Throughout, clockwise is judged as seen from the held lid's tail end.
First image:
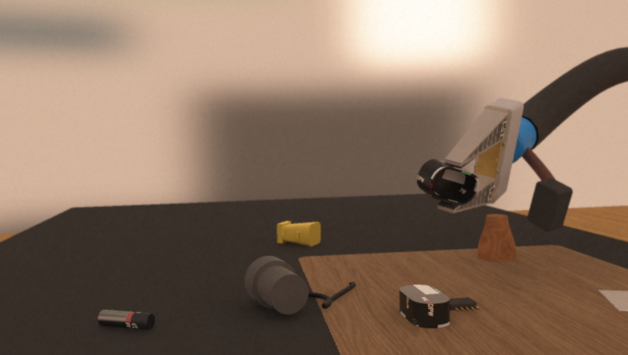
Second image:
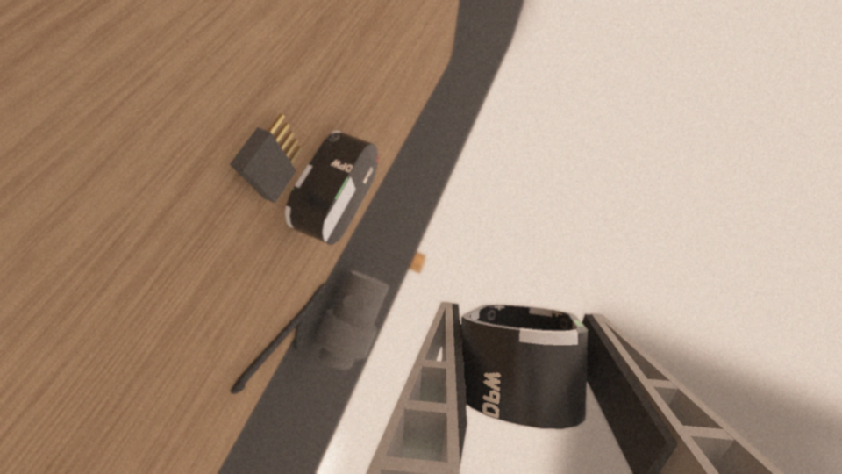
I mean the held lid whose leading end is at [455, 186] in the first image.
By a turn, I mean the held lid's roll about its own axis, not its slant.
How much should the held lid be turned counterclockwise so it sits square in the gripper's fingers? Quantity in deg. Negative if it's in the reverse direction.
-20

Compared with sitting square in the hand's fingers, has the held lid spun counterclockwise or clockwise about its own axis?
counterclockwise
